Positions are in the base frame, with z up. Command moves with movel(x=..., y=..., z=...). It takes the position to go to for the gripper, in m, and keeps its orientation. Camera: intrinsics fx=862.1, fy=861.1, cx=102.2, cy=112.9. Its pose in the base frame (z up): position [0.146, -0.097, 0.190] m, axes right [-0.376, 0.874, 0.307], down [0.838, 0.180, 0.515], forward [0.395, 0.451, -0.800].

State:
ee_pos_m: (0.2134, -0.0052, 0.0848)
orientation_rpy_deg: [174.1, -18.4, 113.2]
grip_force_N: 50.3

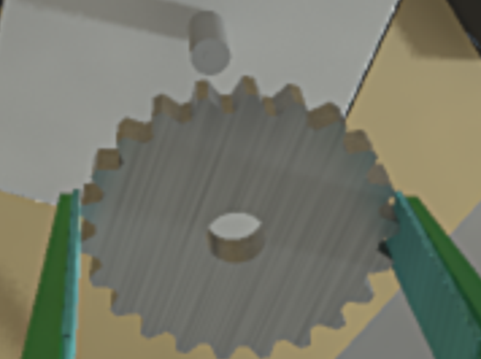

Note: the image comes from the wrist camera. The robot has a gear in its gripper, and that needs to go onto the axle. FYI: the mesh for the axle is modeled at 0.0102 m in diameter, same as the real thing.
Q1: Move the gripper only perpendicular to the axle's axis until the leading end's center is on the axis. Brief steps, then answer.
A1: Now at (0.2134, -0.0052, 0.0848)
Move by (-0.0001, 0.0000, 0.0000)
x: 0.2134 - 0.0001 = 0.2133
y: -0.0052 + 0.0000 = -0.0052
z: 0.0848 + 0.0000 = 0.0848
So: movel(x=0.2133, y=-0.0052, z=0.0848)
